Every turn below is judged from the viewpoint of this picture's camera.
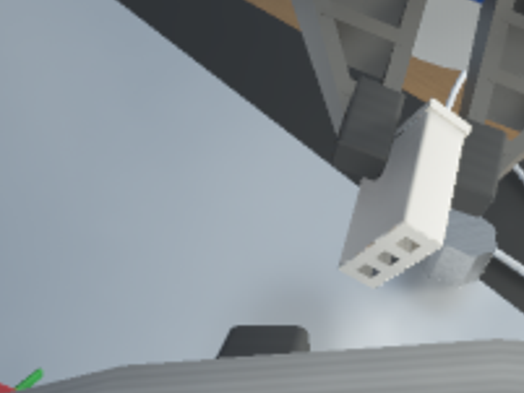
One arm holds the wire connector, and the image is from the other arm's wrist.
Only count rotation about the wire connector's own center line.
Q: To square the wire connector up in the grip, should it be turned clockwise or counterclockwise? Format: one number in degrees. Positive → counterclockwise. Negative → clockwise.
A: 19

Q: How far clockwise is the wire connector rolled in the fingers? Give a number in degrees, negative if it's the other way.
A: 19

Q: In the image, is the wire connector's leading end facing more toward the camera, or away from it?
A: toward
